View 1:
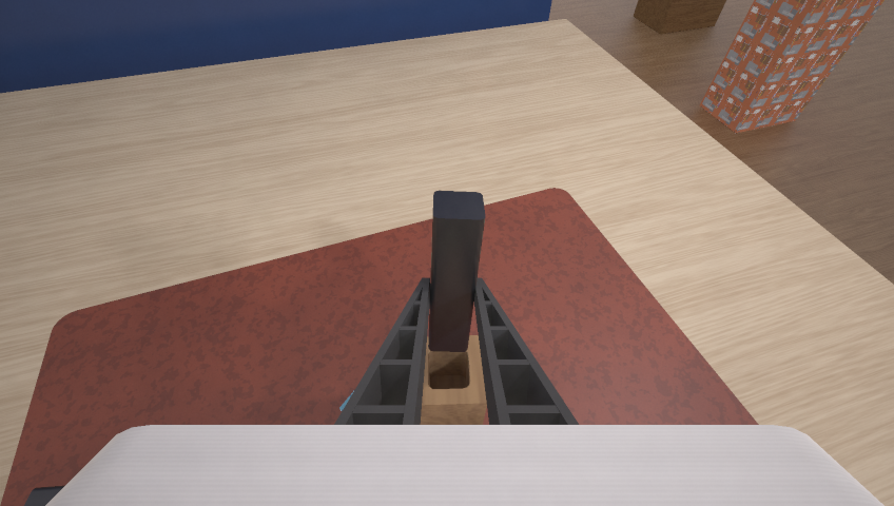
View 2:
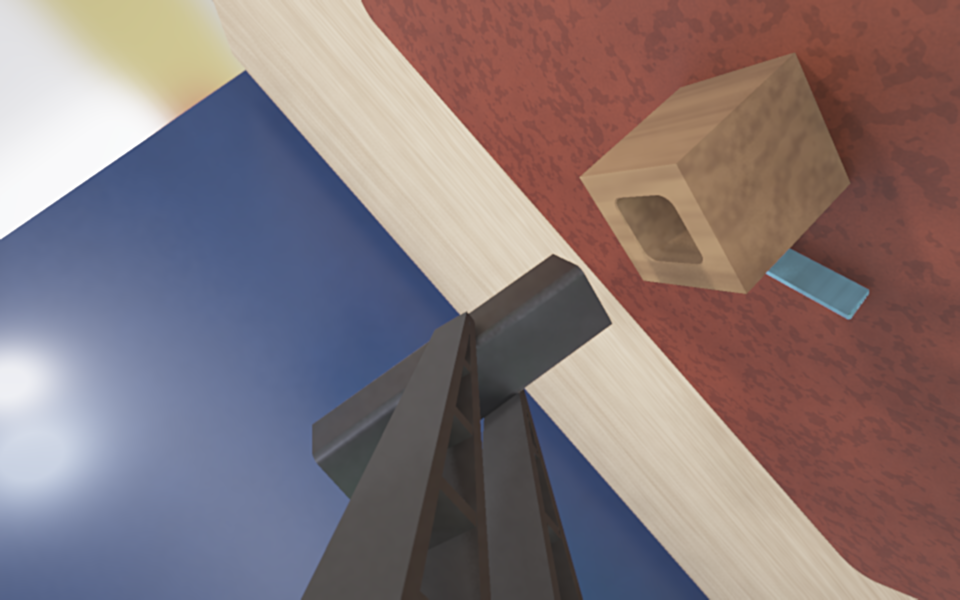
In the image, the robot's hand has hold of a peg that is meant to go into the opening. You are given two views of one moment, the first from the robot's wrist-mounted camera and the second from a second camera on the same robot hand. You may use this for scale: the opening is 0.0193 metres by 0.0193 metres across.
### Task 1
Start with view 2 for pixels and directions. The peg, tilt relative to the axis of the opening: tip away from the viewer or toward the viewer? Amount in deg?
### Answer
toward, 8°

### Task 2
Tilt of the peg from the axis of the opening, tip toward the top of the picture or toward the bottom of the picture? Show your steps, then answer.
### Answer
Tip at (581, 288)
50 mm back along its center line: (402, 416)
If it were straight, that would be at (419, 442)
The difference has a component of 32.0 px toward the top of the picture
At about 4.63 px/mm, that's 32.0 / 4.63 = 6.9 mm
Its tail end leans asin(6.9 / 50) = 8° that way, so its tip points toward the bottom of the picture
Answer: down

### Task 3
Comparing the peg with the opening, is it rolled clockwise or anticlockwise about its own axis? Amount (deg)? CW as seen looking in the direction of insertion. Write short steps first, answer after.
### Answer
Across its tip, its midline runs from (564, 258) to (597, 316)
Matched to the opening, that would run from (564, 258) to (598, 316)
So it's rolled about 2° clockwise
Answer: clockwise, 2°

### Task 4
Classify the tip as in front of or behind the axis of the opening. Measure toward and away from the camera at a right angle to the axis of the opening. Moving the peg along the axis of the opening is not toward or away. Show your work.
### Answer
View 2: tip at (581, 288), opening at (657, 231)
View 1: tip at (447, 335), opening at (448, 368)
Let g be the gap along the axis, d the offset away from view 2's camera, and s the offset downward in view 2
s ≈ -2.6 mm
In view 2 it looks 20.6 mm out along the axis: 0.86 g + 0.51 d + 0.01 s = 20.6
In view 1 it looks 13.6 mm out along the axis: 0.4 g + 0.79 d - 0.45 s = 13.6
Solving: g = 20.9 mm, d = 5.1 mm
Answer: behind

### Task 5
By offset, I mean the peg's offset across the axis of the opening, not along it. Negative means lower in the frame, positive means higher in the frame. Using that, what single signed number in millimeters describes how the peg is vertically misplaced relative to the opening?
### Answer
+2.6 mm
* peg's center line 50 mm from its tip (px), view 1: (455, 246)
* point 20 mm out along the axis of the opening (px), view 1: (448, 348)
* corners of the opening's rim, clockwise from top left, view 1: (427, 349), (467, 348), (470, 387), (427, 389)
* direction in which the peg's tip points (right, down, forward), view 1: [-0.05, 0.77, 0.64]
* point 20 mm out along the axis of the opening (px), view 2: (598, 287)
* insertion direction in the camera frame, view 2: [0.72, -0.65, 0.23]
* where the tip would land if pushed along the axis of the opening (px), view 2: (641, 231)
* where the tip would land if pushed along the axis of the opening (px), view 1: (447, 357)
